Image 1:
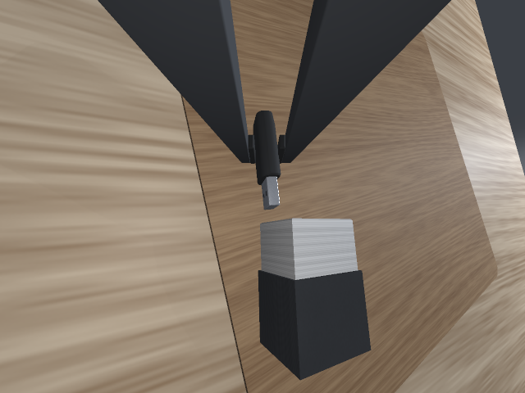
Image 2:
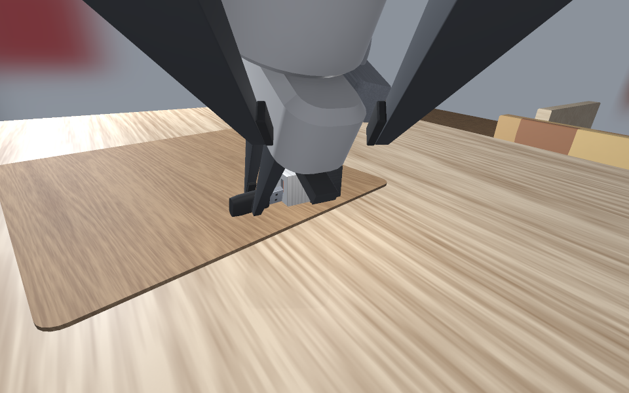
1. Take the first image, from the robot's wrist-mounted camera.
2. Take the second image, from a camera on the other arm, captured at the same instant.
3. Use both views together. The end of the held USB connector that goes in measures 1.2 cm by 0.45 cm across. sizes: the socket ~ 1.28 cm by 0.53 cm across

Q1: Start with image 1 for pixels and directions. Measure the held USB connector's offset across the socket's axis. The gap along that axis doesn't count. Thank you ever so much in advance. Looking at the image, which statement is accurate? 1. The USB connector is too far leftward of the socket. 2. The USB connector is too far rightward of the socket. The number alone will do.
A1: 1
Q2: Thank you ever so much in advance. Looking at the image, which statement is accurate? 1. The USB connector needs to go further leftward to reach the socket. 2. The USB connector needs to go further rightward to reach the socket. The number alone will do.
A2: 2
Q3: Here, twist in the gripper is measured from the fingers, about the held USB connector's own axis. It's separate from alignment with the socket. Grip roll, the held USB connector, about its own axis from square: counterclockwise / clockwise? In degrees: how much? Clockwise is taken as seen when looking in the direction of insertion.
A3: 10° counterclockwise
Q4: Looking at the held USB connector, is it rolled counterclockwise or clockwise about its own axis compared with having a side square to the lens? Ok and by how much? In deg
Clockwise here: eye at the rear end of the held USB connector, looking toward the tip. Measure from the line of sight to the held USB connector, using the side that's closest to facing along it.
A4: 13° counterclockwise
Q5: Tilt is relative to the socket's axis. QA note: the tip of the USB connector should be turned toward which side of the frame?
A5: Left
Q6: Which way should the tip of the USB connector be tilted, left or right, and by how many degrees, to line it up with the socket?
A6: Left, 4 degrees
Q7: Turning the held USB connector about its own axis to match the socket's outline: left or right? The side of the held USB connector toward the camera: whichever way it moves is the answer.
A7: Right
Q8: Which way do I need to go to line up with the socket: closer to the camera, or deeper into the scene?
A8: Deeper into the scene.
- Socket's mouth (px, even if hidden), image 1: x=293, y=220
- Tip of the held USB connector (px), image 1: x=271, y=207
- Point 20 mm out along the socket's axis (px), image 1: x=290, y=176
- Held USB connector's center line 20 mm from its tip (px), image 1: x=266, y=163
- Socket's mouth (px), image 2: x=282, y=186
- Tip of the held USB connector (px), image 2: x=281, y=193
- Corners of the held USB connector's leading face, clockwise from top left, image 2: x=280, y=185, x=283, y=189, x=282, y=201, x=279, y=197
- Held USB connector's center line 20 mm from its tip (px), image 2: x=257, y=200
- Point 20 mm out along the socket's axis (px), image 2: x=258, y=191
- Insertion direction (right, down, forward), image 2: [0.85, -0.19, 0.49]
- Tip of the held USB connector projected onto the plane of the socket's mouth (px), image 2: x=287, y=192
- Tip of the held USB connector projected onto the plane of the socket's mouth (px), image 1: x=272, y=220
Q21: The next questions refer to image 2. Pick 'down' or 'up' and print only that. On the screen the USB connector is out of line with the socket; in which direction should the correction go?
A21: up
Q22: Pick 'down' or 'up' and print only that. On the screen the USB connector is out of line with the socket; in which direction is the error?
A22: down
